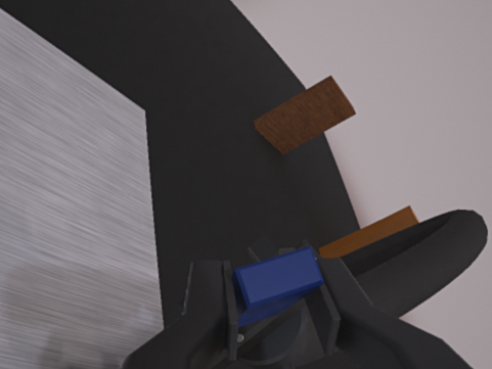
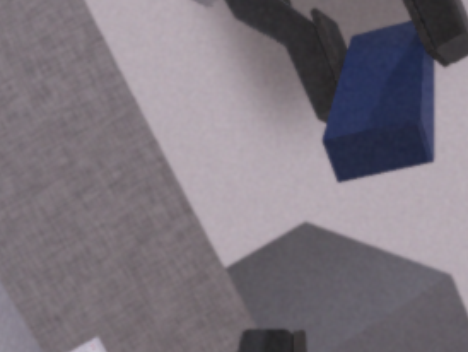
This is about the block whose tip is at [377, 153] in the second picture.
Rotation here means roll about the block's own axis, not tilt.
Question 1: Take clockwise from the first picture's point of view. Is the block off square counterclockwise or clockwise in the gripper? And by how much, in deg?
16.3 degrees counterclockwise
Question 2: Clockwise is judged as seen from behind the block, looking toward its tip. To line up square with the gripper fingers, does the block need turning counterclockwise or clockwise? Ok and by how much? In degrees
16.3 degrees clockwise
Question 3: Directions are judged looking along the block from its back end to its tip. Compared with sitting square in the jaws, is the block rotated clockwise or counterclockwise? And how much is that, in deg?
16.3 degrees counterclockwise
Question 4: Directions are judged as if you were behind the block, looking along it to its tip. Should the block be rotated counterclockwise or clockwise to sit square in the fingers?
Clockwise
